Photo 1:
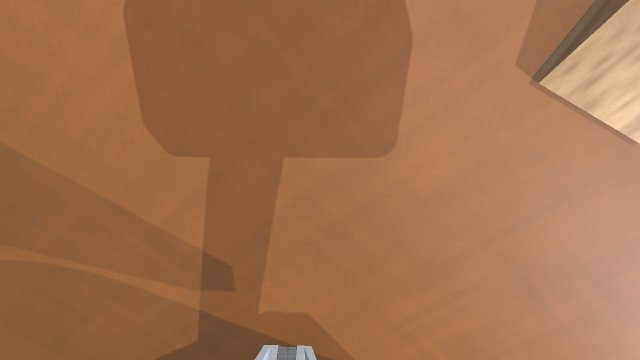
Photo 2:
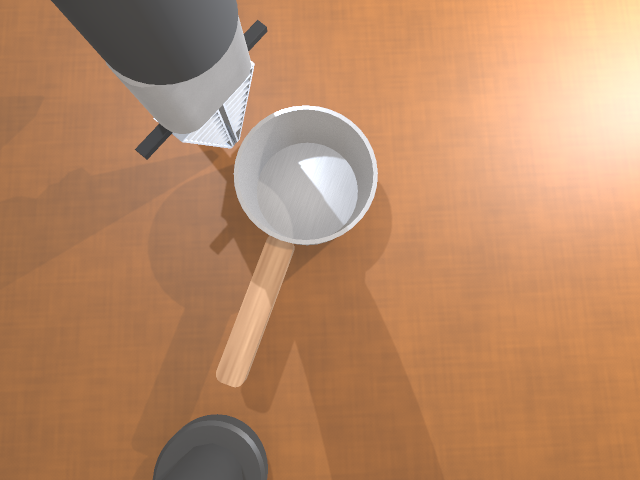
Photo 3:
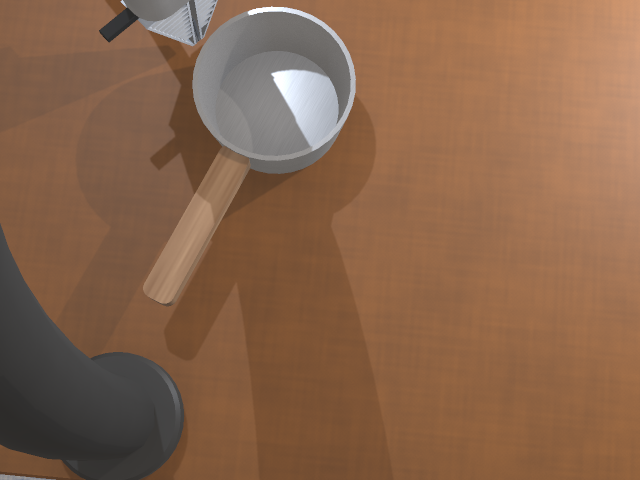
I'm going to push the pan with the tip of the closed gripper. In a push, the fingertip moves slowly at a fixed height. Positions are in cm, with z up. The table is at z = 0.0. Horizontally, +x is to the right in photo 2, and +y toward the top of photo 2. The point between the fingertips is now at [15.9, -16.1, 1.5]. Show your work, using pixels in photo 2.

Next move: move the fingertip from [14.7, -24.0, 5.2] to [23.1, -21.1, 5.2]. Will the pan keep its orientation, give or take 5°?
Center of mass: [303, 194]
Path: [203, 218] to [310, 182]
The line of the push goes through the center of mass.
That leaves almost no lever to turn it.
Answer: Yes.
